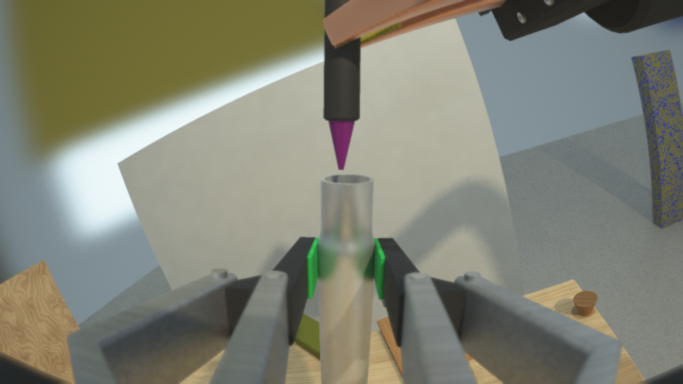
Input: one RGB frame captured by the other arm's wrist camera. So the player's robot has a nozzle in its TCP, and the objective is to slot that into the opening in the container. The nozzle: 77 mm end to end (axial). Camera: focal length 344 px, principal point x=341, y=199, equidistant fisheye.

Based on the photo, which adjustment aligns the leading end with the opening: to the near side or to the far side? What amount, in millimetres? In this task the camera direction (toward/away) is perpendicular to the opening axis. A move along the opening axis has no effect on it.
Near side, 0.5 mm
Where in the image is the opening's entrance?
x=347, y=178
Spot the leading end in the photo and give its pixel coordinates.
x=341, y=169
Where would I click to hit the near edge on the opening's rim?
x=347, y=183
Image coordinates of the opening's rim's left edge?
x=324, y=178
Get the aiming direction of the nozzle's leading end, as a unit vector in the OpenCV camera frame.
[-0.01, 0.97, 0.25]
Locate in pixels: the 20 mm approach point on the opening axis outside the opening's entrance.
x=347, y=126
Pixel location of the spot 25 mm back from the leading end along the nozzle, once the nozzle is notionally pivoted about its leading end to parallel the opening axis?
x=341, y=103
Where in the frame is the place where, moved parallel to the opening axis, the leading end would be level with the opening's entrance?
x=341, y=178
